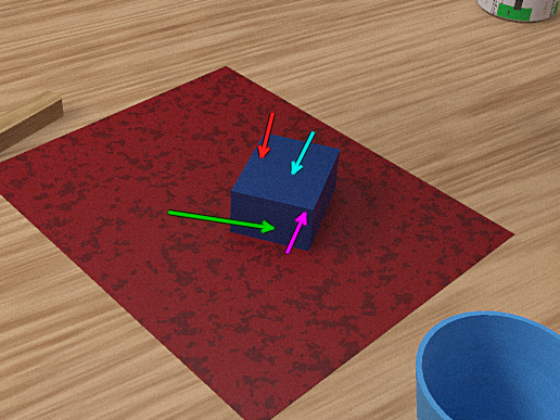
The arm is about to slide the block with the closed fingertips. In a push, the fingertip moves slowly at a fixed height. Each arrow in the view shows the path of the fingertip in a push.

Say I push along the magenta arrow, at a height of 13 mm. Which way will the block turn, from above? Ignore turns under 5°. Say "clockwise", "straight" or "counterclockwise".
counterclockwise
